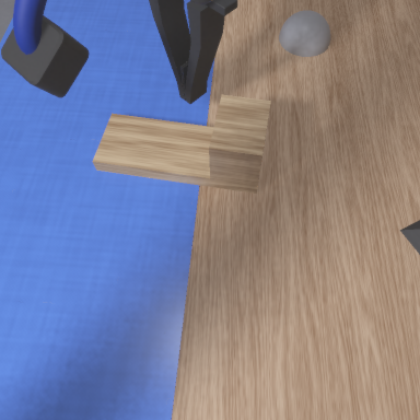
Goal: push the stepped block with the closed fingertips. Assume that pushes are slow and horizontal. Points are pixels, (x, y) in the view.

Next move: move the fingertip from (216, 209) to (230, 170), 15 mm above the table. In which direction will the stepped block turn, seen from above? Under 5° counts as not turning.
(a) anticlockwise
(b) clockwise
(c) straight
a
